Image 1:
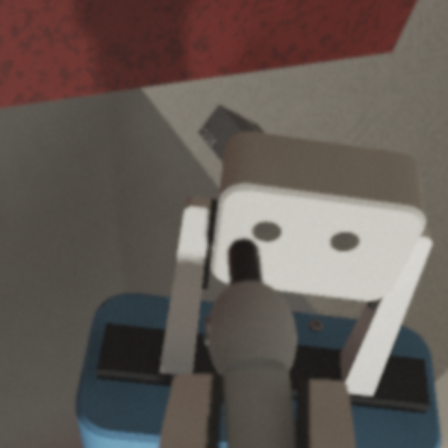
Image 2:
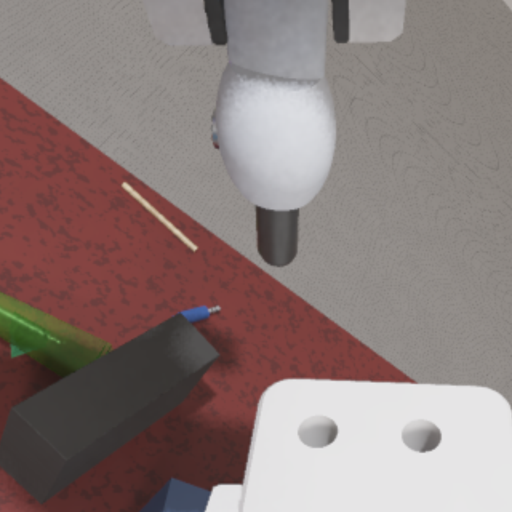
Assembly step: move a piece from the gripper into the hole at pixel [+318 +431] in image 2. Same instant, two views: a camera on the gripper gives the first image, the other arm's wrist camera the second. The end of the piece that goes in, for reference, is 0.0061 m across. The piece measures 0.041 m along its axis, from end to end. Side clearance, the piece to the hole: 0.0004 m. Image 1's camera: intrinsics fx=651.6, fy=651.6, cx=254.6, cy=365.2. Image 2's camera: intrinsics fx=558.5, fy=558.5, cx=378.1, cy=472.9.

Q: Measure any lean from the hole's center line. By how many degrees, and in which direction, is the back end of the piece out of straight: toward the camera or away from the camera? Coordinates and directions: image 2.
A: 3°, toward the camera
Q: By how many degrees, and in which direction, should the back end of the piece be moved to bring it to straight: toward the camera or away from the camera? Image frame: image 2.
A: 3°, away from the camera
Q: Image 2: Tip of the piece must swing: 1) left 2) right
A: 2
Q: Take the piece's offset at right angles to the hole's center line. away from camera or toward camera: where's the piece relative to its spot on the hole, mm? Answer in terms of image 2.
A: away from camera, 19 mm
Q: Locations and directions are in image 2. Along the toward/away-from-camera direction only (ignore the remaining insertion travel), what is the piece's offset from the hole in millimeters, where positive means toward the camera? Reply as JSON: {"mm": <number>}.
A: {"mm": -19}
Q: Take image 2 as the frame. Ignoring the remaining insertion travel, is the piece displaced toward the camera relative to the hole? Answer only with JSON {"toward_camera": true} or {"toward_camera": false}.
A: {"toward_camera": false}
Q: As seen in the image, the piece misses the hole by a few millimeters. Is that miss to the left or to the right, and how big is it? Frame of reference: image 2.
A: To the left, 2 mm
